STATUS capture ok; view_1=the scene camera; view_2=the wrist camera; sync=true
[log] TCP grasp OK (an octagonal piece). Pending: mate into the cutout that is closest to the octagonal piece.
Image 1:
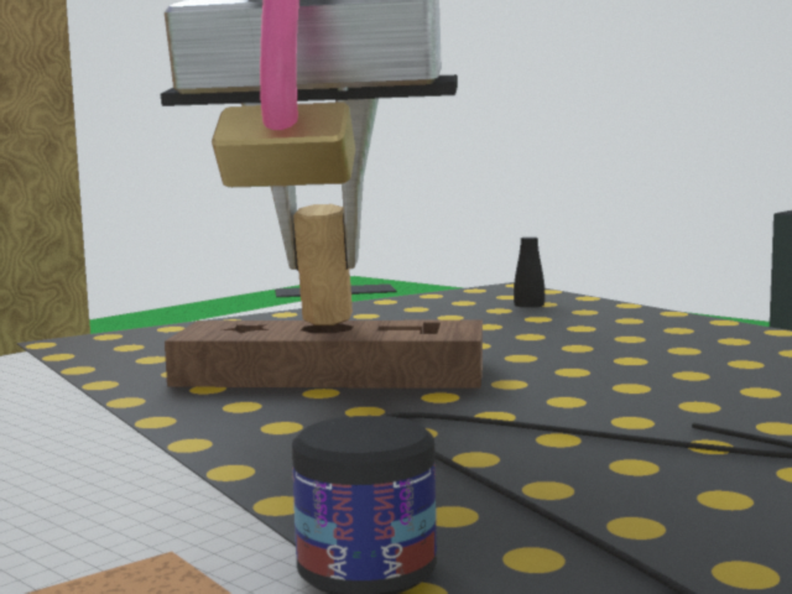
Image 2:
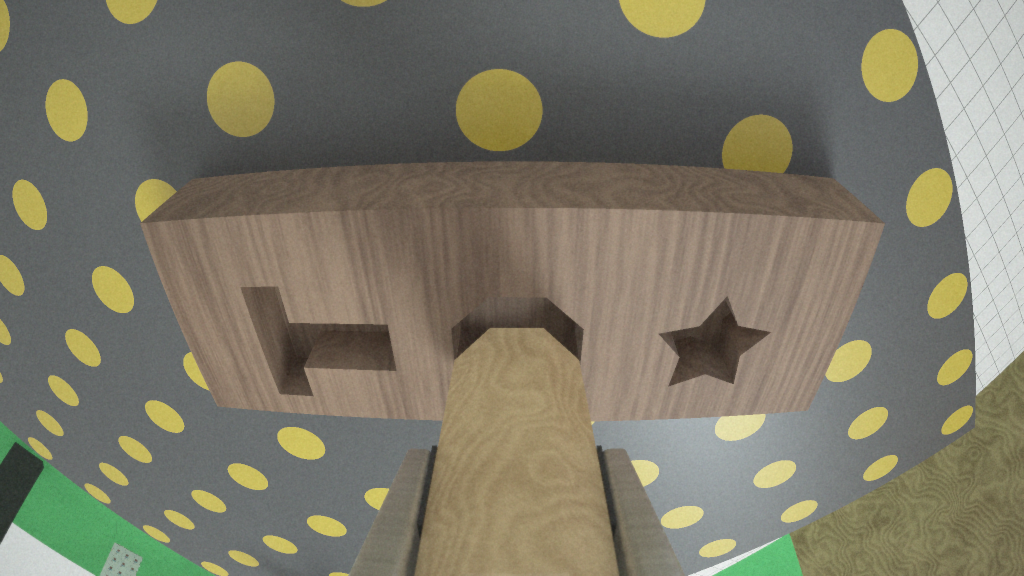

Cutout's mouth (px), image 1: (326, 328)
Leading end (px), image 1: (327, 317)
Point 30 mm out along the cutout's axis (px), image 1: (324, 266)
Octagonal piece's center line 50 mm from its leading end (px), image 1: (320, 217)
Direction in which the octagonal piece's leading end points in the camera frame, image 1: [0.05, 0.94, 0.34]
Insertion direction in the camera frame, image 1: [0.02, 0.99, 0.16]
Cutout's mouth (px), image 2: (517, 350)
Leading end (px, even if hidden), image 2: (516, 378)
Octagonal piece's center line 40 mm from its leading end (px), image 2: (516, 545)
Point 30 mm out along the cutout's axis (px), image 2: (515, 478)
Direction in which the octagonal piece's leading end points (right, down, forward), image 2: [0.01, -0.41, 0.91]
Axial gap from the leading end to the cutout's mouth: 5 mm
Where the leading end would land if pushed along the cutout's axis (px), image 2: (517, 361)
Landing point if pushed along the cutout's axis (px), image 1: (328, 327)
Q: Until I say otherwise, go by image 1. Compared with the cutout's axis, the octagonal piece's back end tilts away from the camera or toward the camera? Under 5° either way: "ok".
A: Toward
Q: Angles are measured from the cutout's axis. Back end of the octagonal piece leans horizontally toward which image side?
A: Left
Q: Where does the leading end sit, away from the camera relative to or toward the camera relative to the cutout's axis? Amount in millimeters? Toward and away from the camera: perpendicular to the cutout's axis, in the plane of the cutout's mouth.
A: Away, 3 mm
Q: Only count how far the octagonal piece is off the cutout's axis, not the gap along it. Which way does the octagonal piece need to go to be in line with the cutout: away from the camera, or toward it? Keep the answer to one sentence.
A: It needs to go toward the camera.
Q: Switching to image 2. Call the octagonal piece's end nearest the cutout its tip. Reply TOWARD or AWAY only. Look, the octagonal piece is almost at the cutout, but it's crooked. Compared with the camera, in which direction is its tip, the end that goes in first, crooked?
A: AWAY
